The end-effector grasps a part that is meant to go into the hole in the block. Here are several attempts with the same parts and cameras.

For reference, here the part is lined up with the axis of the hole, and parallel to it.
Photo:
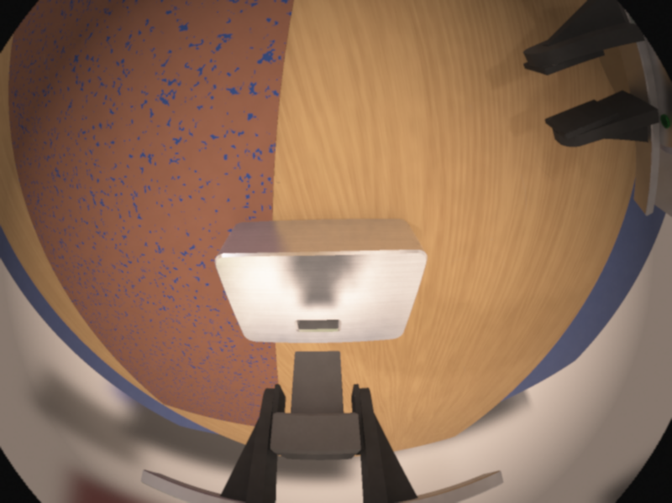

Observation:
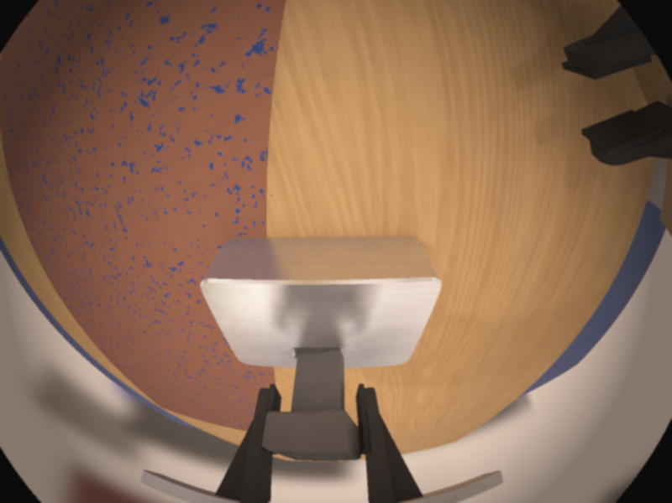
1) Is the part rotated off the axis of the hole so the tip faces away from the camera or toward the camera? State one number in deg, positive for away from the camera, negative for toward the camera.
2
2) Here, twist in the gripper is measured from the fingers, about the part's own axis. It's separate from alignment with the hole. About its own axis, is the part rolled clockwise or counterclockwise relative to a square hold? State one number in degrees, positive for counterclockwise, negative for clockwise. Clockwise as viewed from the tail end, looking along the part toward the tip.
15
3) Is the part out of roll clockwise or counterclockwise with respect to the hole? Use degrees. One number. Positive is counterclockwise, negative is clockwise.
15
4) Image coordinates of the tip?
(320, 355)
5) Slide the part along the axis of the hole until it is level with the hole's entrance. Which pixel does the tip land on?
(320, 354)

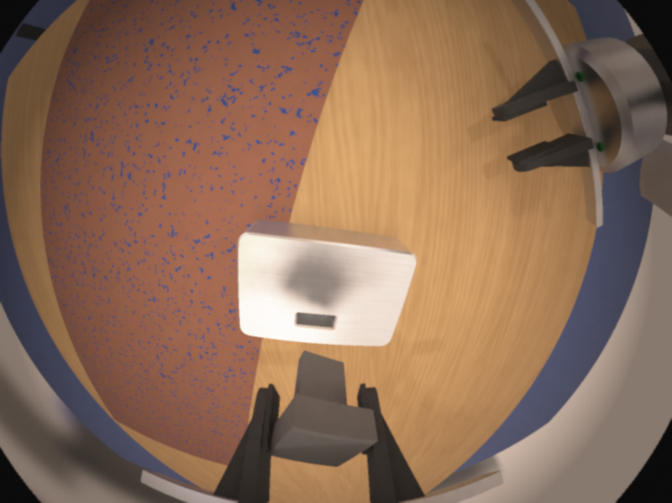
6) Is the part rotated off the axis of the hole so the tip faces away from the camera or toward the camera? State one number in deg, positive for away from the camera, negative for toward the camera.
1
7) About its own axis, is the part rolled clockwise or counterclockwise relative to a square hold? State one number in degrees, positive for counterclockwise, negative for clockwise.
-25
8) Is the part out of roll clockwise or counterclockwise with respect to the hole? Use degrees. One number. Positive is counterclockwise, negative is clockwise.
-16
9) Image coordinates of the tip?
(321, 360)
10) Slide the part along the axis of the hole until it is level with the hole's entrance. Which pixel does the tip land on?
(319, 329)

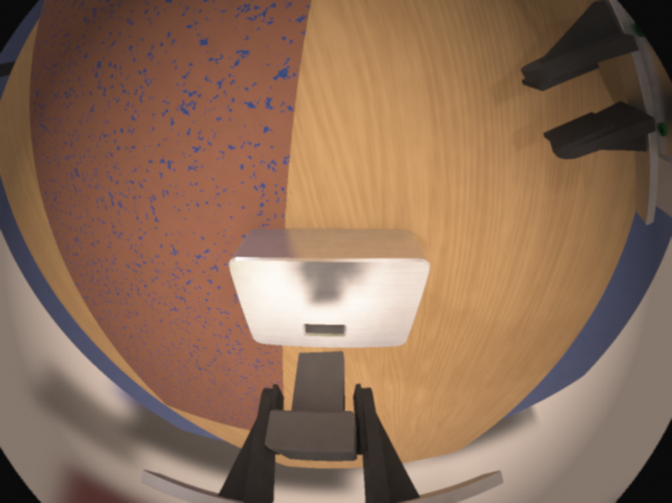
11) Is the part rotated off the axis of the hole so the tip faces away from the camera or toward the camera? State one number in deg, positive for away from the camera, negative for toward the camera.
0
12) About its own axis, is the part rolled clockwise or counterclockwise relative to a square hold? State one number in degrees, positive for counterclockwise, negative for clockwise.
7
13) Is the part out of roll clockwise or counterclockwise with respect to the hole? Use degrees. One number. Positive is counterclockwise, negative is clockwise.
7
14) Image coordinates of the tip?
(321, 355)
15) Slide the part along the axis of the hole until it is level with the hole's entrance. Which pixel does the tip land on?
(323, 325)

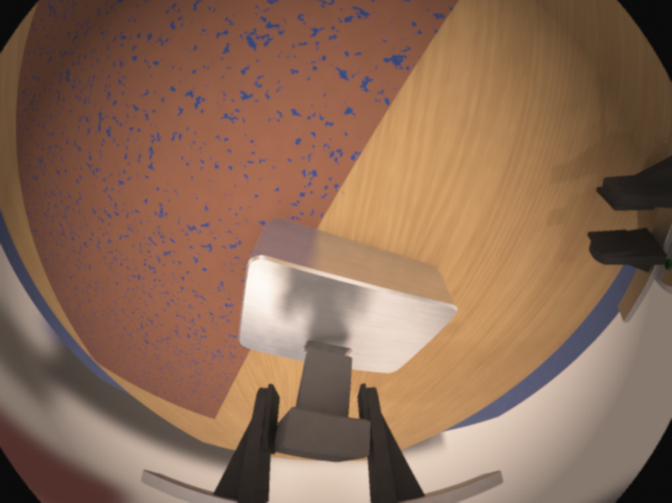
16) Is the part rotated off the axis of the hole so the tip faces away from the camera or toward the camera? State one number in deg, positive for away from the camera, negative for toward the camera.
1
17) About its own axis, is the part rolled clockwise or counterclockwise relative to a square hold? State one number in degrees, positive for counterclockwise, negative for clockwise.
-19
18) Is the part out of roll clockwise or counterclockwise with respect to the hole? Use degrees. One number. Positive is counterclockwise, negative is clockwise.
1
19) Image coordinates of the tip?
(329, 354)
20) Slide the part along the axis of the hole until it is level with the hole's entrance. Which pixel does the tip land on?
(329, 347)

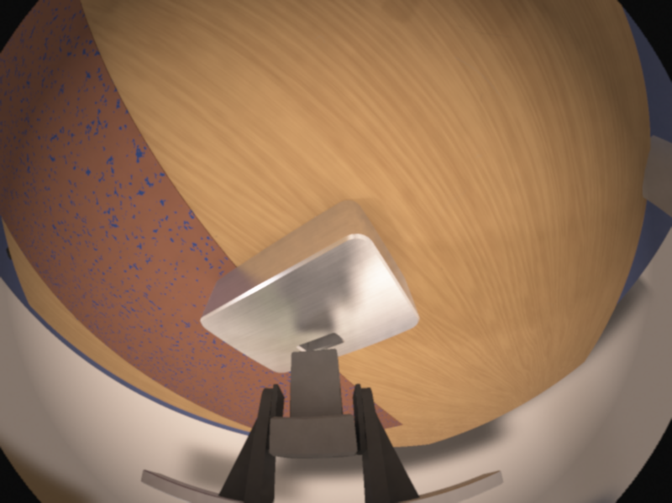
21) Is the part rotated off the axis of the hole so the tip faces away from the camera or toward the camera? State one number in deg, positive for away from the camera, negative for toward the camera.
-3
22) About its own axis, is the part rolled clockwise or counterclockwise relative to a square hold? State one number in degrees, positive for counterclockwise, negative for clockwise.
6
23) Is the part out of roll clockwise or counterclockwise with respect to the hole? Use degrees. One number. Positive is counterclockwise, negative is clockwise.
-27
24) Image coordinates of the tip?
(314, 353)
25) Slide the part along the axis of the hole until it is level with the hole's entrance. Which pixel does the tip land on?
(315, 340)
